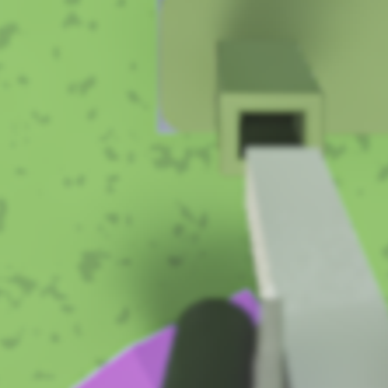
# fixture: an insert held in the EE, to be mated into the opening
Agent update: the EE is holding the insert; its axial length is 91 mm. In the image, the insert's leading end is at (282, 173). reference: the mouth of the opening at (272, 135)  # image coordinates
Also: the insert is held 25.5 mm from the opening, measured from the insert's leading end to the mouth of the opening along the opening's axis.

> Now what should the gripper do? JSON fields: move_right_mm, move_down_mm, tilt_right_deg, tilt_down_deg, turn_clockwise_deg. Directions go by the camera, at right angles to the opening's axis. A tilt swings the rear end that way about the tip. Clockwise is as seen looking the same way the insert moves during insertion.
{"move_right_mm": 0.0, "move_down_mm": -0.3, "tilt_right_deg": 0, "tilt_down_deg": 0, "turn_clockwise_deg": 0}
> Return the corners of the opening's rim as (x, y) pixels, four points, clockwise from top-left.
(238, 111), (306, 111), (305, 159), (238, 158)
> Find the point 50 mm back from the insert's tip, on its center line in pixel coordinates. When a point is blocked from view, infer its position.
(312, 280)
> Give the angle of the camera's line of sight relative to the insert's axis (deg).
16 deg
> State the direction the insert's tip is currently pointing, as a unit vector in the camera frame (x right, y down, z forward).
[-0.06, -0.17, 0.98]
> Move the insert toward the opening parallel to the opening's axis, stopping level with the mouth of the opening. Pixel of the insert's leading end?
(272, 136)
